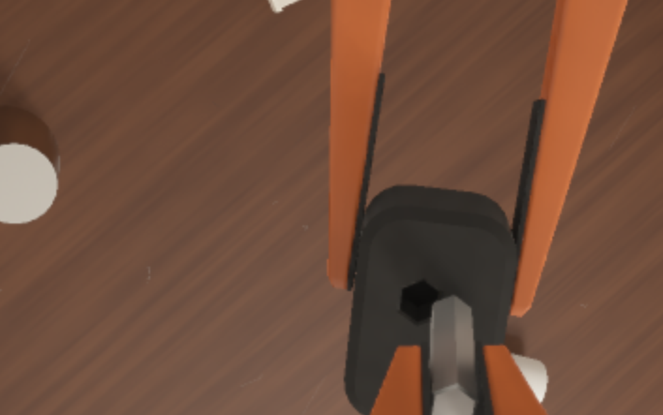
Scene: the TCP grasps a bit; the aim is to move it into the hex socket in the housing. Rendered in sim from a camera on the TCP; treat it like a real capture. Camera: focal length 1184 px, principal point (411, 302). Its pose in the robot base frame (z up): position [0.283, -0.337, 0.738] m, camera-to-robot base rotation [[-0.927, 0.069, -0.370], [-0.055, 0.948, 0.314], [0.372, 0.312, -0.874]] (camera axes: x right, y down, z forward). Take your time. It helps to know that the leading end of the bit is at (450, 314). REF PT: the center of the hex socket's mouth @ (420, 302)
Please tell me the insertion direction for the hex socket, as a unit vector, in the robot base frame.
[-0.38, 0.00, -0.93]
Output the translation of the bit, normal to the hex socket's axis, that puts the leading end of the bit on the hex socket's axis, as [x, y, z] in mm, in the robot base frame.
[4.3, -1.4, -1.8]
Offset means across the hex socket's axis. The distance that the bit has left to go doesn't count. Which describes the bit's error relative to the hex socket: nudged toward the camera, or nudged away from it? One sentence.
It's nudged away from the camera.
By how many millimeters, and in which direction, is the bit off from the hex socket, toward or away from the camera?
1.8 mm away from the camera
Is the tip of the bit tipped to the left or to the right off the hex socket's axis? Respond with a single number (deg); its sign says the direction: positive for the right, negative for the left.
1
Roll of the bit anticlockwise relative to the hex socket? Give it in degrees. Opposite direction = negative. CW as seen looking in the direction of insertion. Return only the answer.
-2
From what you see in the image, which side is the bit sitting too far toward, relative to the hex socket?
The right
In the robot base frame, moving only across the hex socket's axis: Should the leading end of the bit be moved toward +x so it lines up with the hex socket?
Yes
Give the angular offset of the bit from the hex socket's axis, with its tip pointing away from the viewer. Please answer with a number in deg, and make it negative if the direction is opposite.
0
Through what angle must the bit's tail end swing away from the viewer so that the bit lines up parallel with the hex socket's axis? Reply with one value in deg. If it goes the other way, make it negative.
0
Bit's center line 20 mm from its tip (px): (452, 362)
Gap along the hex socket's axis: 1.1 mm
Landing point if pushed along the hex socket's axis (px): (450, 312)
